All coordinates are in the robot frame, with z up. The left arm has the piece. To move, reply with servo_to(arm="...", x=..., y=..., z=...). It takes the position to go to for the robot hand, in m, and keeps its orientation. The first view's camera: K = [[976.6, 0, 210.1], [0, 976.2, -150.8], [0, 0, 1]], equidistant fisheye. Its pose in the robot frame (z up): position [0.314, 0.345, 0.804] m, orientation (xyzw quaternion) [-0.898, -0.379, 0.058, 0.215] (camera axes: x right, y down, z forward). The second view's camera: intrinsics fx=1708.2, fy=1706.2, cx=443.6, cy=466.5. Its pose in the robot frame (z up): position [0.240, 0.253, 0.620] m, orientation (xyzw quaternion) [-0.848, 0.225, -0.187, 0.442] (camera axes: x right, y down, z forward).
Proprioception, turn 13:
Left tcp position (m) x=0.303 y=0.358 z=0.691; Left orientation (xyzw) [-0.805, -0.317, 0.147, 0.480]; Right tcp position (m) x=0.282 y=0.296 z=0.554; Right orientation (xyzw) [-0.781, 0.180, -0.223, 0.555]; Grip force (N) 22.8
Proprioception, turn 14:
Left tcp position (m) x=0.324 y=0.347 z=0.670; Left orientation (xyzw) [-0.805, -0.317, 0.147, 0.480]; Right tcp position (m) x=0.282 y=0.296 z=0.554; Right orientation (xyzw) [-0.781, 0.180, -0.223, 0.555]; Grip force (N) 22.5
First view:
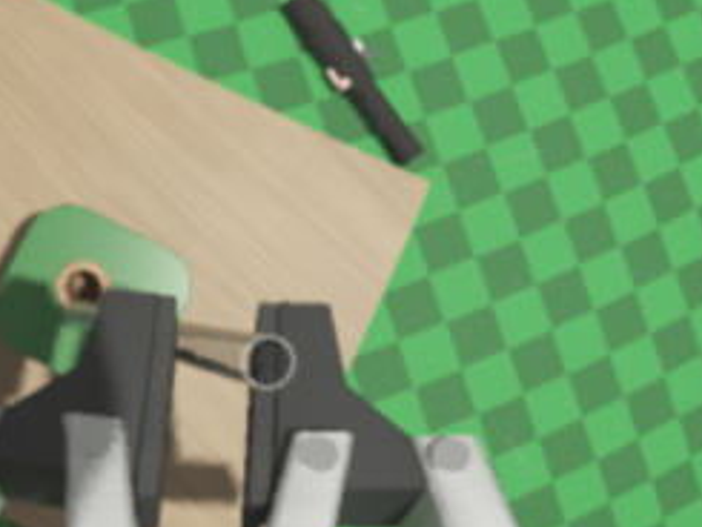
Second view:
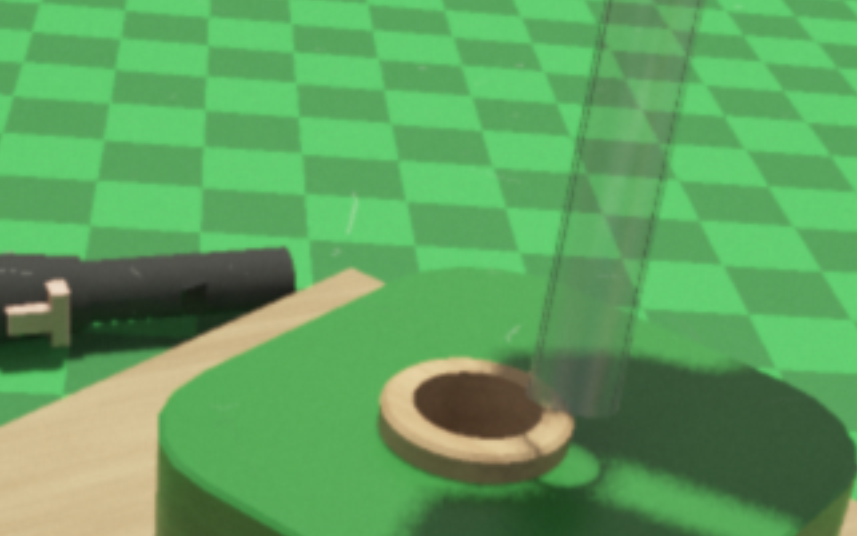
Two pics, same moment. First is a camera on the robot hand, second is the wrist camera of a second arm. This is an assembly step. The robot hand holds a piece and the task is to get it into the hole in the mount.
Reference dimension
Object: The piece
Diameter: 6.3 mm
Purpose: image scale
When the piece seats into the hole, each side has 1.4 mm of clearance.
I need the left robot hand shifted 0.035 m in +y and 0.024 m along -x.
servo_to(arm="left", x=0.300, y=0.382, z=0.670)
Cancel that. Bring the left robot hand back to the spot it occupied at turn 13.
servo_to(arm="left", x=0.303, y=0.358, z=0.691)
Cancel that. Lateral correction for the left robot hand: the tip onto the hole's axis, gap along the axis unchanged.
servo_to(arm="left", x=0.320, y=0.352, z=0.670)
